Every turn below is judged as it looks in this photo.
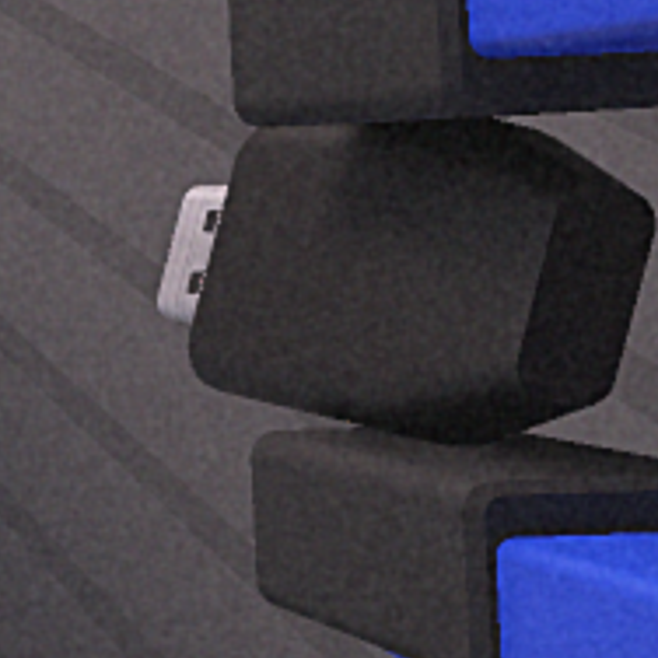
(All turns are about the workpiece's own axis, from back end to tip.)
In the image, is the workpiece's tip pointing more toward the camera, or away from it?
Away
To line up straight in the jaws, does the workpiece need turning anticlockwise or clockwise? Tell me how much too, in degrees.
Anticlockwise, 16°
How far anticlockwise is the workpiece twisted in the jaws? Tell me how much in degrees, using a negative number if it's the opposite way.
-16
